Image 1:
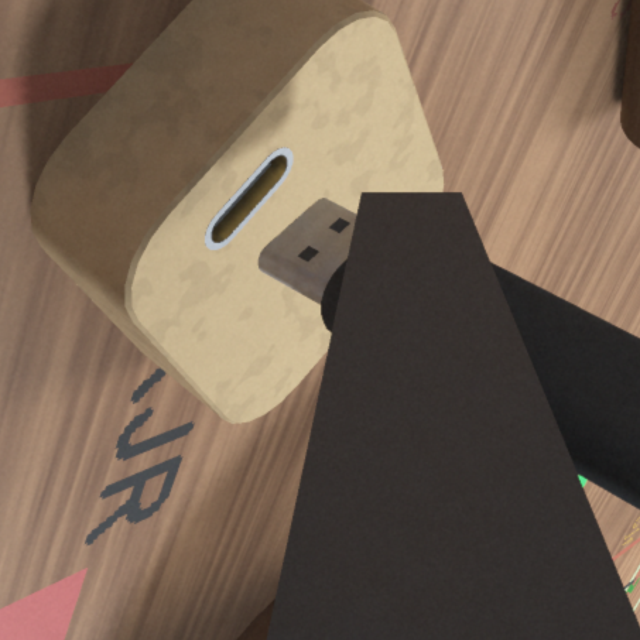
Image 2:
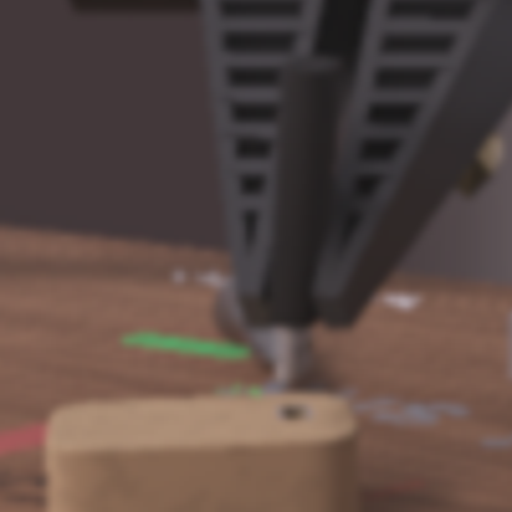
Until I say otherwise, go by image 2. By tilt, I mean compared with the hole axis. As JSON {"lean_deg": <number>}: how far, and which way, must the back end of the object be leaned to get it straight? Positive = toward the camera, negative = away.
{"lean_deg": -6}
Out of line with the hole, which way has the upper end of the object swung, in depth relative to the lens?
Toward the lens
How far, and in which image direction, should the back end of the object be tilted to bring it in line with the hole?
4° to the left
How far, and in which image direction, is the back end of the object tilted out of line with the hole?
4° to the right
